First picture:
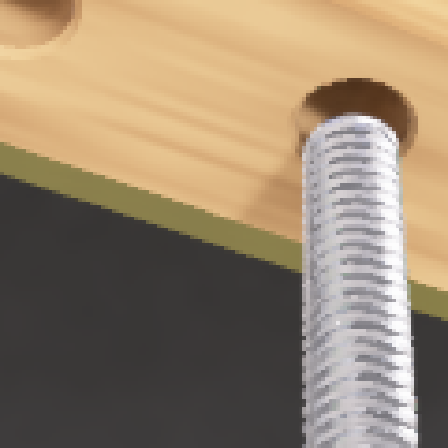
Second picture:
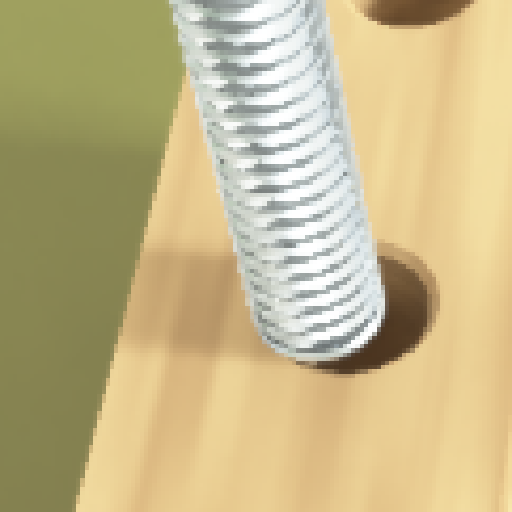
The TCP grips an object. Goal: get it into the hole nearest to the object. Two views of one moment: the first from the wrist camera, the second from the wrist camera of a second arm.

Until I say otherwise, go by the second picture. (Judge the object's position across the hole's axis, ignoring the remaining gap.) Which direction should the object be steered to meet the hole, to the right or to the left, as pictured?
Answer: It should be steered to the right.
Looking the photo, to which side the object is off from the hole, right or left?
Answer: Left
